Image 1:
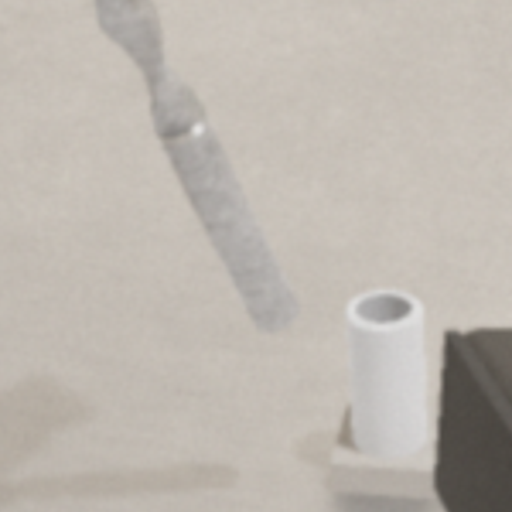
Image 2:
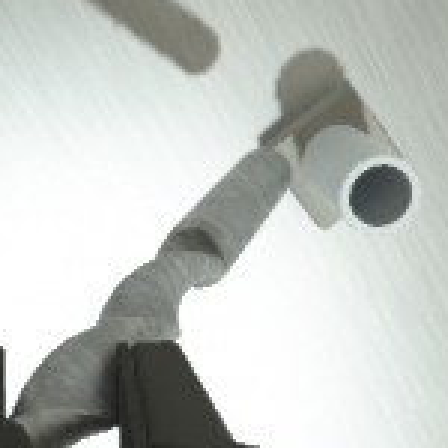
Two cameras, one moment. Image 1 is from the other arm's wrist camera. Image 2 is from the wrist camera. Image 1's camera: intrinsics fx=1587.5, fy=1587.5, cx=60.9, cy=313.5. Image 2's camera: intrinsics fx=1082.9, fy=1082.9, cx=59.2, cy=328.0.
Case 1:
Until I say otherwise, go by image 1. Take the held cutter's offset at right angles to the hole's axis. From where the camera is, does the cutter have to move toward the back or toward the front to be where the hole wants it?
back
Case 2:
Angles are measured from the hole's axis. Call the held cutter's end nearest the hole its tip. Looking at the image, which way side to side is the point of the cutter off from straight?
Right
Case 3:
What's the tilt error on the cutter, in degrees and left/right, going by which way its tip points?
15° right
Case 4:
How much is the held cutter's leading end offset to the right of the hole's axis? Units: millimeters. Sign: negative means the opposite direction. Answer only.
-17.8
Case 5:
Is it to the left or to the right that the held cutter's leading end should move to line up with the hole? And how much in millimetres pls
17.8 mm right
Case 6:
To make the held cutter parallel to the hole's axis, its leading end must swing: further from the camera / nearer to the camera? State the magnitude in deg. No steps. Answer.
14° nearer
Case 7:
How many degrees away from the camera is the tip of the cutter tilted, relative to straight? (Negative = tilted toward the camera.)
14°
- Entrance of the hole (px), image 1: (383, 308)
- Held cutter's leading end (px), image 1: (277, 317)
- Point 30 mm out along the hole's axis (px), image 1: (376, 151)
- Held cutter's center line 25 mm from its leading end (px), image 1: (225, 213)
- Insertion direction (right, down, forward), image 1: [0.14, 0.85, 0.51]
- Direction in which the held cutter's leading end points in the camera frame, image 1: [0.41, 0.66, 0.63]
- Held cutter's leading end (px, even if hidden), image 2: (264, 174)
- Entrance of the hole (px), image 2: (381, 196)
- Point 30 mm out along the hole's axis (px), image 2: (446, 248)
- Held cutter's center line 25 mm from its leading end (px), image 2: (230, 215)
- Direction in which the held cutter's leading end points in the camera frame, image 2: [0.34, -0.34, 0.88]
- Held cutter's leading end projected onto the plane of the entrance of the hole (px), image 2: (258, 167)
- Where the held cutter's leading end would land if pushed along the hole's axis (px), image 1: (279, 342)
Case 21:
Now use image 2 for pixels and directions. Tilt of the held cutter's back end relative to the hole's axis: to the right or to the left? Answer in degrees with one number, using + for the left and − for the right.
20
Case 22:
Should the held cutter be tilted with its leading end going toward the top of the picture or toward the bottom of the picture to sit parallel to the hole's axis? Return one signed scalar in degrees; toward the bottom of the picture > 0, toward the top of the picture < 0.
1
